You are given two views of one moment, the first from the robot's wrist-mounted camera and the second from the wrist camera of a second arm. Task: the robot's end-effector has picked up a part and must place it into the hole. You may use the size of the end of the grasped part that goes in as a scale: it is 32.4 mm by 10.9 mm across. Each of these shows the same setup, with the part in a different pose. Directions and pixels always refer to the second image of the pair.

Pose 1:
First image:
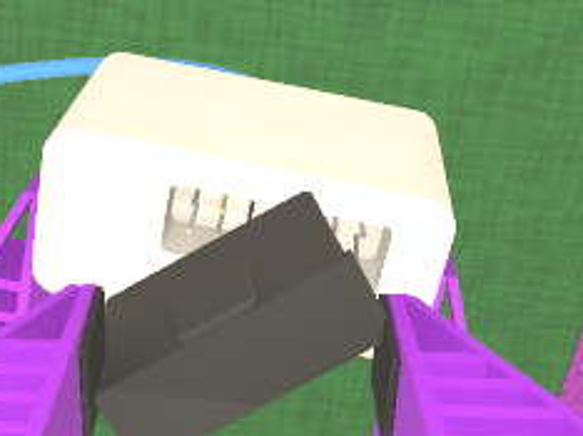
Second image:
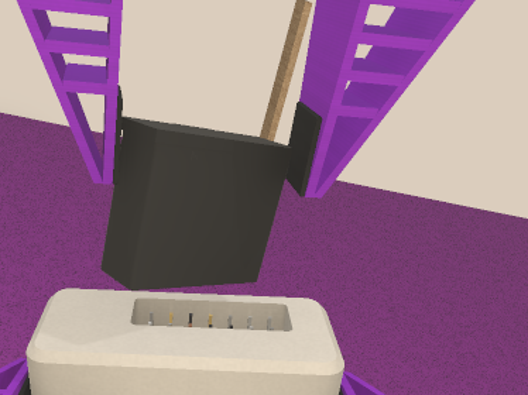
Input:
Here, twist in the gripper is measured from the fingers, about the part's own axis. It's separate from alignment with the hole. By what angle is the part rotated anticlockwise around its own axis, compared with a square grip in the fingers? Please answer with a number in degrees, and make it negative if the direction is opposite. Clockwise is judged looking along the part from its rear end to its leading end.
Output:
30
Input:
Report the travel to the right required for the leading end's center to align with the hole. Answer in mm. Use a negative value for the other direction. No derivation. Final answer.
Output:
6.1
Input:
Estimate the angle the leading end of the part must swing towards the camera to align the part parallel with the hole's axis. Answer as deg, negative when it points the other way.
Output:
-9
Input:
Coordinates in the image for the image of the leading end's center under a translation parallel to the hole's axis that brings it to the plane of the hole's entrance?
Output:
[181, 317]
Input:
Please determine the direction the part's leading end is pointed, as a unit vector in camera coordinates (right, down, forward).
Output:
[-0.20, 0.90, 0.39]

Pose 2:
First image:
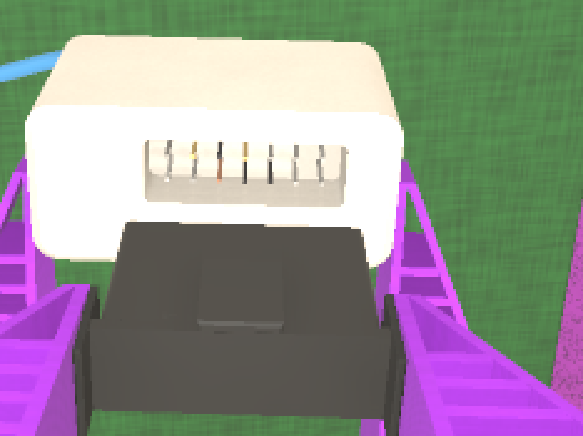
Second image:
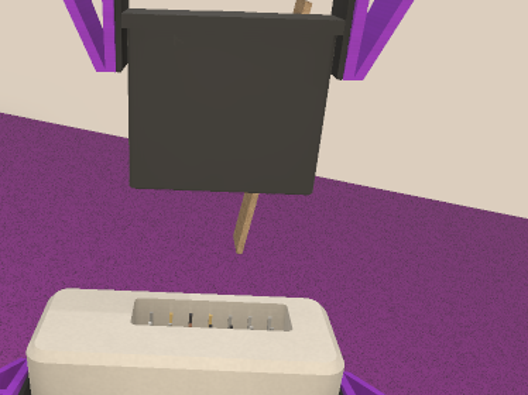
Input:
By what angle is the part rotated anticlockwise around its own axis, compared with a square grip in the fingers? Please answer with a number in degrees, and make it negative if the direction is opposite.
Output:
0
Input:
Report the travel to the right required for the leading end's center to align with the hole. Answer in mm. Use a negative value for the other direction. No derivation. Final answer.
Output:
0.0
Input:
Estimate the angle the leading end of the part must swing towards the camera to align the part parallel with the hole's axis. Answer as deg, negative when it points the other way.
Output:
0
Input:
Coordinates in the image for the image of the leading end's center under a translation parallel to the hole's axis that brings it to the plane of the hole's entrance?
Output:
[211, 313]
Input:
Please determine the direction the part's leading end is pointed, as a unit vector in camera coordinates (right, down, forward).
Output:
[-0.03, 0.85, 0.53]

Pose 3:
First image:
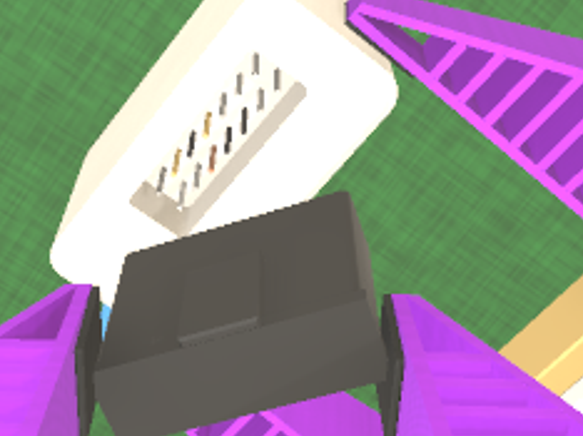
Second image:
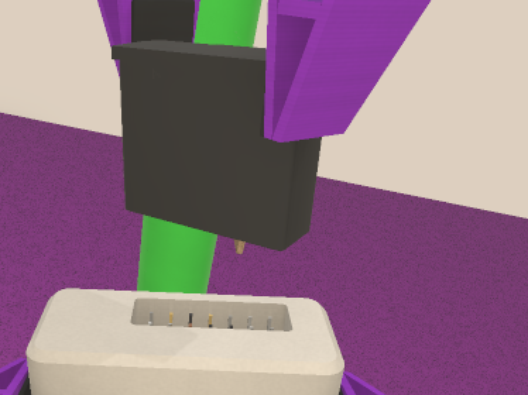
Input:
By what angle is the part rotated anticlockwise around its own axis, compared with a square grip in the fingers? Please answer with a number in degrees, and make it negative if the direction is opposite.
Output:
21
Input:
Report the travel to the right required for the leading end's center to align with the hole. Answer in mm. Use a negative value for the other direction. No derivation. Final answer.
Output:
0.7
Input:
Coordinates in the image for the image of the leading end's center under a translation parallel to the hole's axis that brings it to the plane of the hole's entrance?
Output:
[206, 332]
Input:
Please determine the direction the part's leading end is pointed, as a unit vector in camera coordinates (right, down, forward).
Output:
[0.00, 0.85, 0.52]
